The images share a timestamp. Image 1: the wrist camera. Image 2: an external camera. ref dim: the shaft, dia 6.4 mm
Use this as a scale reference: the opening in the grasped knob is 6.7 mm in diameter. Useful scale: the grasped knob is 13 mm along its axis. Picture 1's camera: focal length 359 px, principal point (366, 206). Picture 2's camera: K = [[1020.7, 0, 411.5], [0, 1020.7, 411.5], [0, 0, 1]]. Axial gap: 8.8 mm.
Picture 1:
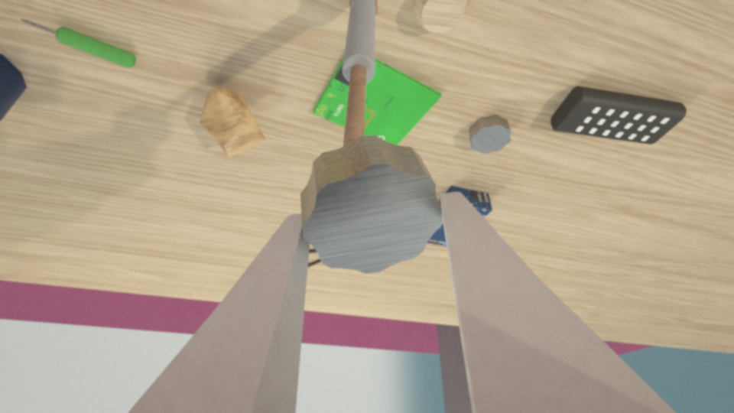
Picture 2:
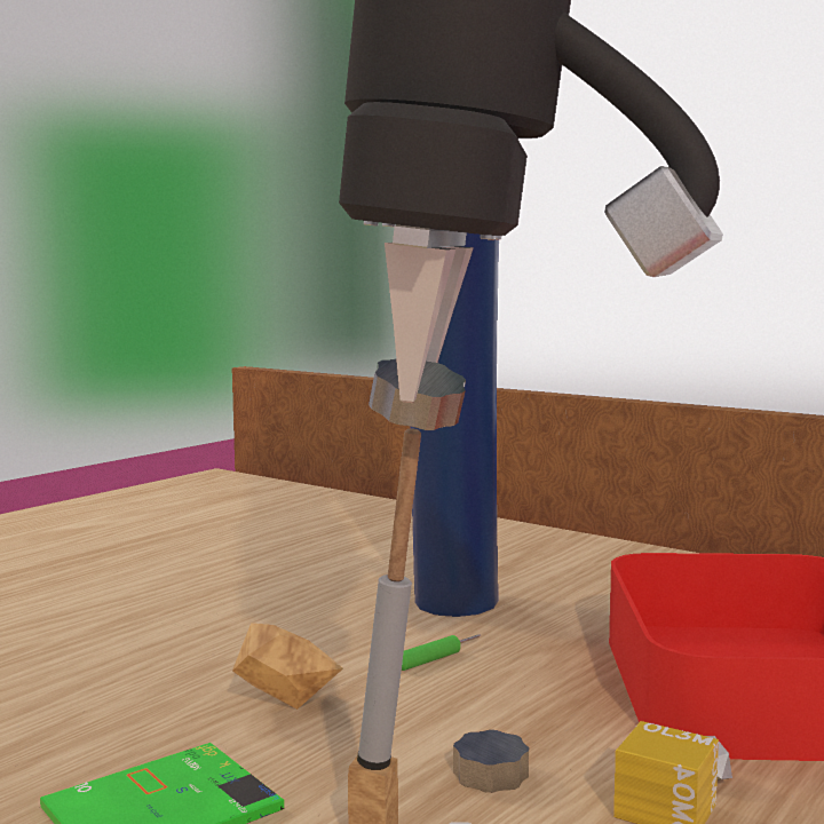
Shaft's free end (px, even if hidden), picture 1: (351, 173)
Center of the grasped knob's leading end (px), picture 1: (365, 193)
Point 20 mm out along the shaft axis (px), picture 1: (347, 228)
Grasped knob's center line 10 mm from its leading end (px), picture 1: (373, 217)
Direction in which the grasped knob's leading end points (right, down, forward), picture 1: [-0.18, -0.62, 0.76]
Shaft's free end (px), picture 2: (413, 429)
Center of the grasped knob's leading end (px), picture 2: (414, 408)
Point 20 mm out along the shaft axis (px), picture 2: (419, 377)
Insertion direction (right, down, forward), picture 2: [-0.12, 0.98, 0.18]
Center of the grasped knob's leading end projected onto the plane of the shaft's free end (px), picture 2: (411, 432)
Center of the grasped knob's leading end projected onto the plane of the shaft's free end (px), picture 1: (366, 170)

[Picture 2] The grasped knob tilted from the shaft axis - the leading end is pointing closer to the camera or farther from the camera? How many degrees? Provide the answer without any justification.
Farther, 14°

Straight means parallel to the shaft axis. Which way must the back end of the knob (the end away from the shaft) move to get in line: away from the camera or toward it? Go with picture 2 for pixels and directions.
Away from the camera

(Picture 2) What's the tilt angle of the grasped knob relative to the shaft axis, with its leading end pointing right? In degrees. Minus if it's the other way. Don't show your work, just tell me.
-5

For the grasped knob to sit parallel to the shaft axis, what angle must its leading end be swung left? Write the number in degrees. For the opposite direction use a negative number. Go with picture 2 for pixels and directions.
-5

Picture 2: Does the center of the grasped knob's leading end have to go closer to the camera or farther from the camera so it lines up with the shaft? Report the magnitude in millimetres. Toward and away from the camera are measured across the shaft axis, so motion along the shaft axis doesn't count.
Farther, 4 mm

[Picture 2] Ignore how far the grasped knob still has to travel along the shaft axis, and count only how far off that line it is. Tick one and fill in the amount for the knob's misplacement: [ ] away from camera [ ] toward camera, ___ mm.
Toward camera, 4 mm

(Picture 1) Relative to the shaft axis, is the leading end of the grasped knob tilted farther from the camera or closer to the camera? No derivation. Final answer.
Farther
